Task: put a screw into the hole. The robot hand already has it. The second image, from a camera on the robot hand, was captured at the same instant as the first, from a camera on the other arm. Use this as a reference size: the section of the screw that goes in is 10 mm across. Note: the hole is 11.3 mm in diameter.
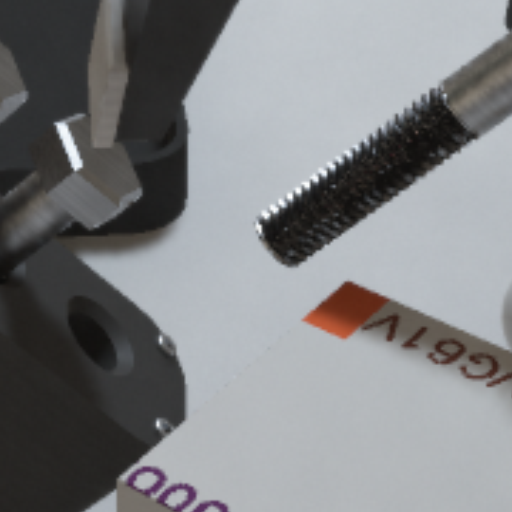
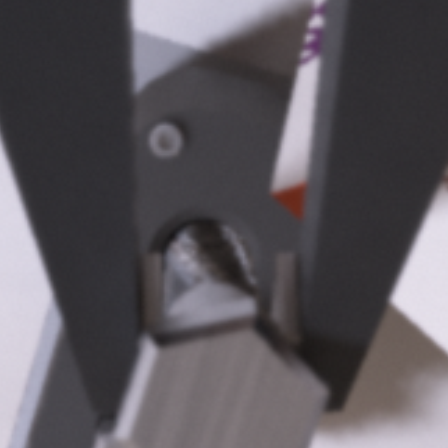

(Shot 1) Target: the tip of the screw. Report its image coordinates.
[275, 242]
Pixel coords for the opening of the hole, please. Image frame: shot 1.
[100, 335]
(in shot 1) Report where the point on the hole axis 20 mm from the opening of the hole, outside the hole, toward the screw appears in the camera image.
[192, 266]
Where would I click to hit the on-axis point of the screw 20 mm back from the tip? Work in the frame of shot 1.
[378, 168]
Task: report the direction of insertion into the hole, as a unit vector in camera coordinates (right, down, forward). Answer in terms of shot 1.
[-0.65, 0.57, 0.50]
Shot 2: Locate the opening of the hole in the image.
[204, 263]
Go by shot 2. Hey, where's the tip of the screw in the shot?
[208, 262]
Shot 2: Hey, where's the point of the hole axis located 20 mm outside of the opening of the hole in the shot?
[206, 298]
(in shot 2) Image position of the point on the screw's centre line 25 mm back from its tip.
[212, 309]
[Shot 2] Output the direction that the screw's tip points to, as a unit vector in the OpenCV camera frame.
[0.00, -0.28, 0.96]
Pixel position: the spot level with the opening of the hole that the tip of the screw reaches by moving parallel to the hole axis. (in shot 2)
[204, 212]
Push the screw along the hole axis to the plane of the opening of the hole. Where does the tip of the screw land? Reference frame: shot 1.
[129, 350]
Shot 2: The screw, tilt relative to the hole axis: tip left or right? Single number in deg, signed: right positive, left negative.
0.0
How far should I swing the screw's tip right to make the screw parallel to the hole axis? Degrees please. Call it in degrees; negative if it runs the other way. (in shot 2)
0.0
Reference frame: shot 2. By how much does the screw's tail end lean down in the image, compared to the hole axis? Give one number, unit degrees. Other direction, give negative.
-1.1
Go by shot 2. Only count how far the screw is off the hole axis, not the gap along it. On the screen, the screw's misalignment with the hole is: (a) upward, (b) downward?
(a) upward
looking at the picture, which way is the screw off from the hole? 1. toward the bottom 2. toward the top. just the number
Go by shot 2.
2
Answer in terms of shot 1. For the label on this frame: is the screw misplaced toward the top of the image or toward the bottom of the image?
Bottom
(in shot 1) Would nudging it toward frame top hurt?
No
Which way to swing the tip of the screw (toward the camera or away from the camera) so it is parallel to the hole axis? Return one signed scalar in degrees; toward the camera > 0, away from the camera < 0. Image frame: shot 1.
-0.8
